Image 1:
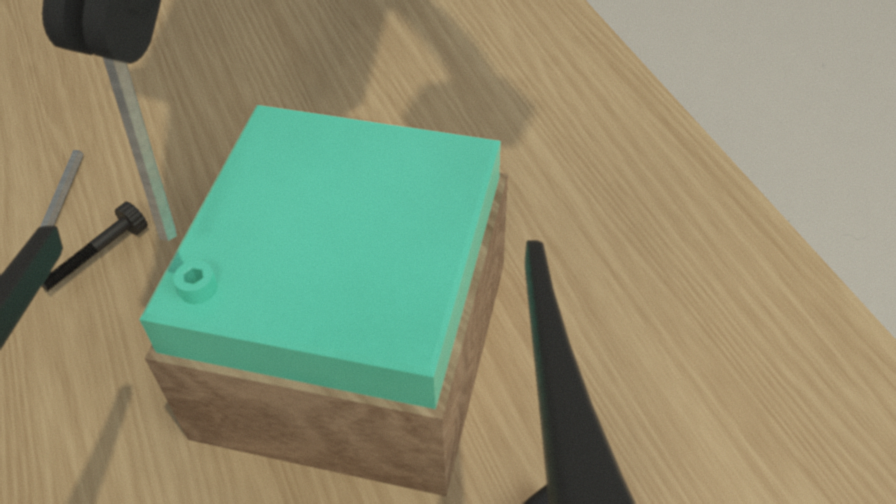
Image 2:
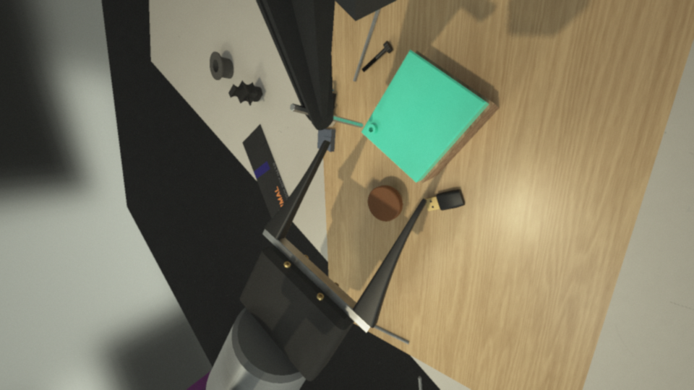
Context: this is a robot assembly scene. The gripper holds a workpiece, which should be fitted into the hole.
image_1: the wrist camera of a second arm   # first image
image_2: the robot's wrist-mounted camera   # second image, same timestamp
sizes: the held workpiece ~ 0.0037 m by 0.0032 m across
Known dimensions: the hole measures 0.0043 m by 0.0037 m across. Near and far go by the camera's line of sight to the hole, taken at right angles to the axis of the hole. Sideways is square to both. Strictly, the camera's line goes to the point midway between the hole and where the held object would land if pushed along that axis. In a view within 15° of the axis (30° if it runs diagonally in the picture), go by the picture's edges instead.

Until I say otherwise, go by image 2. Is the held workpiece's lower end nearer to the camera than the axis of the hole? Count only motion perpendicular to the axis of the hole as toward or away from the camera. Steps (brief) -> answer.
Image 2: tip at (361, 125), hole at (370, 129)
Image 1: tip at (168, 235), hole at (193, 275)
Let g be the gap along the axis, d the offset away from image 2's camera, and s the offset downward in image 2
s ≈ -2.8 mm
In image 2 it looks 7.0 mm out along the axis: 0.53 g + 0.85 d + 0.01 s = 7.0
In image 1 it looks -1.6 mm across the axis (right is positive): -1.0 d - 0.1 s = -1.6
Solving: g = 10.2 mm, d = 1.9 mm
Answer: no
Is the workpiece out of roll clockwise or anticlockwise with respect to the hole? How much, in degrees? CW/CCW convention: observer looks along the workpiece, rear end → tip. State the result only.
clockwise, 1°
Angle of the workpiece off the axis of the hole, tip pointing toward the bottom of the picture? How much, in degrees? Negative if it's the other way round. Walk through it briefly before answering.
Tip at (361, 125)
50 mm back along its center line: (315, 113)
If it were straight, that would be at (311, 123)
The difference has a component of 10.1 px toward the top of the picture
At about 1.89 px/mm, that's 10.1 / 1.89 = 5.3 mm
Its rear end leans asin(5.3 / 50) = 6° that way, so its tip points toward the bottom of the picture
Answer: 6
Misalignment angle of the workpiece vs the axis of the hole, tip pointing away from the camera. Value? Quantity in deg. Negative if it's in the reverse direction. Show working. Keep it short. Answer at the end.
Tip at (361, 125)
50 mm back along its center line: (315, 113)
If it were straight, that would be at (311, 123)
The difference has a component of 3.8 px nearer to the camera
At about 1.28 px/mm, that's 3.8 / 1.28 = 3.0 mm
Its rear end leans asin(3.0 / 50) = 3° that way, so its tip points further from the camera
Answer: 3
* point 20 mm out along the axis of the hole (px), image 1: (166, 209)
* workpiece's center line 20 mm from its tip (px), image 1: (143, 153)
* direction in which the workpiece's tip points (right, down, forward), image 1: [0.01, 0.72, 0.70]
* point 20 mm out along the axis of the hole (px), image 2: (355, 129)
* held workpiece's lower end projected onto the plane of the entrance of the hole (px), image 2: (369, 125)
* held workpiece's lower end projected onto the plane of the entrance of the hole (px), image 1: (181, 268)
